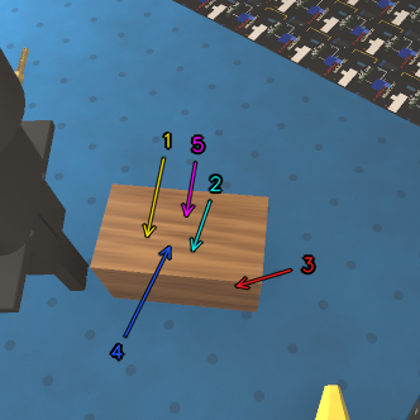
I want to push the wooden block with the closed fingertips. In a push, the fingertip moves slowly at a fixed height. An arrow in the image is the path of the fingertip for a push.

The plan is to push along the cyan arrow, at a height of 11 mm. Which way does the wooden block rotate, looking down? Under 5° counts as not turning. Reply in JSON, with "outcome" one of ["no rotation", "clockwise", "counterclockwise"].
{"outcome": "no rotation"}
